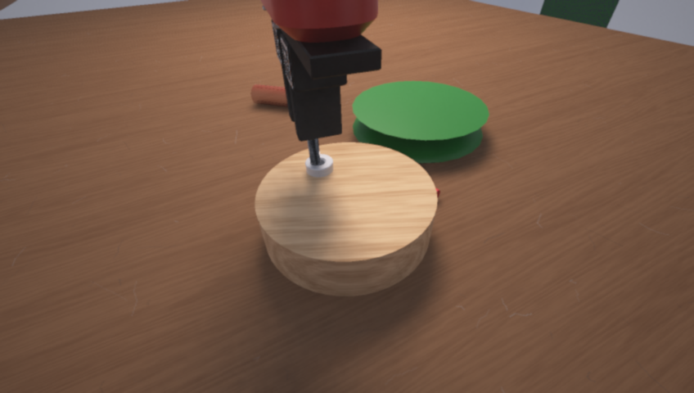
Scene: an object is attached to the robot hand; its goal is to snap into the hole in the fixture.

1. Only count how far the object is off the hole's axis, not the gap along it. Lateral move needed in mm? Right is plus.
2 mm
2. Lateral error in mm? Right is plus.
-2 mm
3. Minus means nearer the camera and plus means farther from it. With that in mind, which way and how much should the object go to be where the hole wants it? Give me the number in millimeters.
+2 mm
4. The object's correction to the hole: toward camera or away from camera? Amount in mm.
Away from camera, 2 mm.
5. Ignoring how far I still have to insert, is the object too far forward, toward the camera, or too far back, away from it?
It's too far forward.
